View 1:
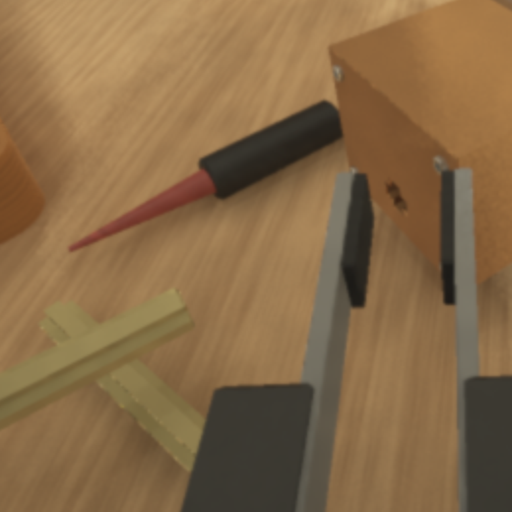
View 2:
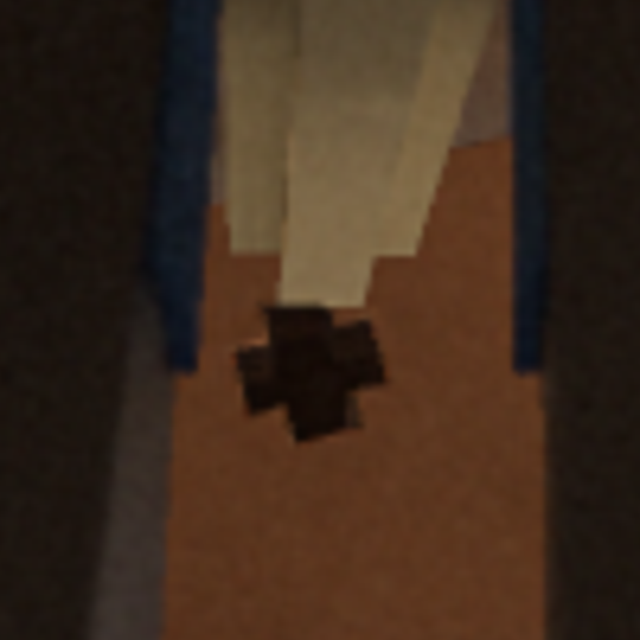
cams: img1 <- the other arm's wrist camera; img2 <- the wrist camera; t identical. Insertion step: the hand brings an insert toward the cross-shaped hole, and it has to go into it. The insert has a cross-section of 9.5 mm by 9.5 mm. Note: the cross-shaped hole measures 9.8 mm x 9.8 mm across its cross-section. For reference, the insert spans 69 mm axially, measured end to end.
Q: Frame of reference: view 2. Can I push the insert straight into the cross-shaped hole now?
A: Not yet. Turn the insert 14.4 degrees counterclockwise, as seen from its rear end. Then slide it straight in.
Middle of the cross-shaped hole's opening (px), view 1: [396, 197]
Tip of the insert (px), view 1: [186, 306]
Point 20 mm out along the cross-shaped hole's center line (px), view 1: [329, 232]
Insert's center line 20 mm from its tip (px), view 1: [92, 354]
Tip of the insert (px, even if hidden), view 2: [322, 216]
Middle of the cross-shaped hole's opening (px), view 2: [310, 365]
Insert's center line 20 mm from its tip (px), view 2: [333, 138]
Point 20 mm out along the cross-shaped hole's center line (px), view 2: [313, 322]
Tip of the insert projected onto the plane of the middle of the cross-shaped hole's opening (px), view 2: [310, 365]
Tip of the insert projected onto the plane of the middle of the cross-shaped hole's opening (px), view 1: [395, 197]
